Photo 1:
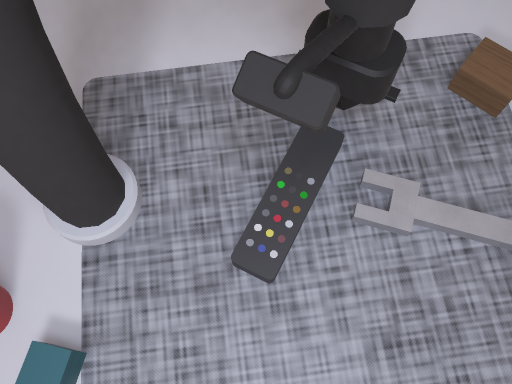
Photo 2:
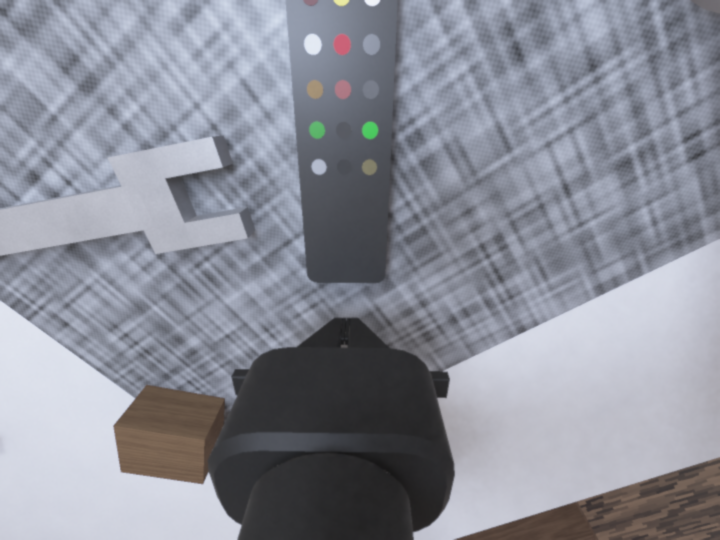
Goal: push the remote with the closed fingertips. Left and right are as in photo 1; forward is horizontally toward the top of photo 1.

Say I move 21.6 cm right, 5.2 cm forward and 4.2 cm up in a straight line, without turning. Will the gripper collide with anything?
Yes.
